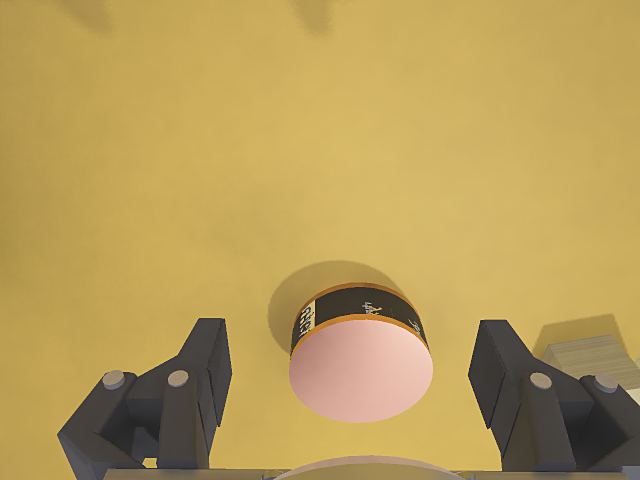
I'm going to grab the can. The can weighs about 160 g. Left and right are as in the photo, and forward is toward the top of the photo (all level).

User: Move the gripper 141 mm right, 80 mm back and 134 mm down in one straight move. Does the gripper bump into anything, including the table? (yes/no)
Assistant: yes

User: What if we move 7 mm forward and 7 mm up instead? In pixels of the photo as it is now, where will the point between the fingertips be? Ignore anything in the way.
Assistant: (353, 347)

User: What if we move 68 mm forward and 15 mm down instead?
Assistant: (357, 101)

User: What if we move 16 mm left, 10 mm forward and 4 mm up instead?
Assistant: (296, 328)

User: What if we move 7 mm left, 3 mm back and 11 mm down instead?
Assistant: (327, 331)

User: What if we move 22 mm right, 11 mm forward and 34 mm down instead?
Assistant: (409, 253)

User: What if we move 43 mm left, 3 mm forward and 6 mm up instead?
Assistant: (199, 352)

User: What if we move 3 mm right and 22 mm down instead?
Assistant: (357, 301)
